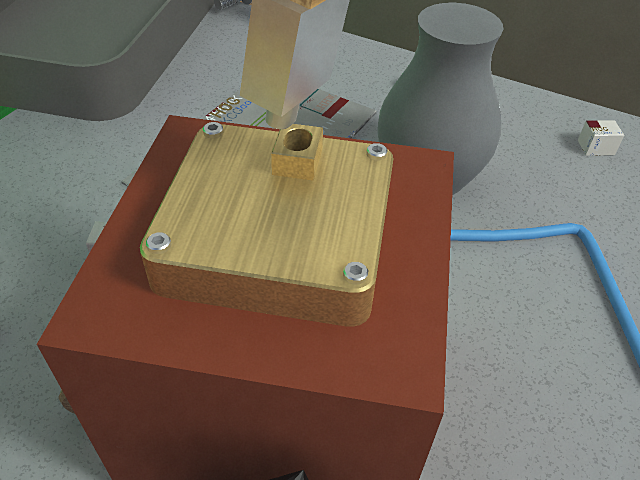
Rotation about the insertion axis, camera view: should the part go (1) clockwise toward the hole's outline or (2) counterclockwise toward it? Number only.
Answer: 2
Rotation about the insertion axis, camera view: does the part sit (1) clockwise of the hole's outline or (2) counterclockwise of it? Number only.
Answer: 1
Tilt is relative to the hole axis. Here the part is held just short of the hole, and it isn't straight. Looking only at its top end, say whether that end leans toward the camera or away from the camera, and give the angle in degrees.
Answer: Away from the camera, 1.6°
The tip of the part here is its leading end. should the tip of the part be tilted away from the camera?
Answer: yes
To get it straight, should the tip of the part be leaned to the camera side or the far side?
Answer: Lean it 1.6° to the far side.
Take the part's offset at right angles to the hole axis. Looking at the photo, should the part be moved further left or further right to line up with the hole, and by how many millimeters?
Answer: Further right, 5.1 mm
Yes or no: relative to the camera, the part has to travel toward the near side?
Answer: Yes
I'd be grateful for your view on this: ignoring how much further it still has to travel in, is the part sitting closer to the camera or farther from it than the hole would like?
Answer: farther
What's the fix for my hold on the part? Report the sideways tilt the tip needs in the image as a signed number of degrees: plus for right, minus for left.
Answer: 10.2°
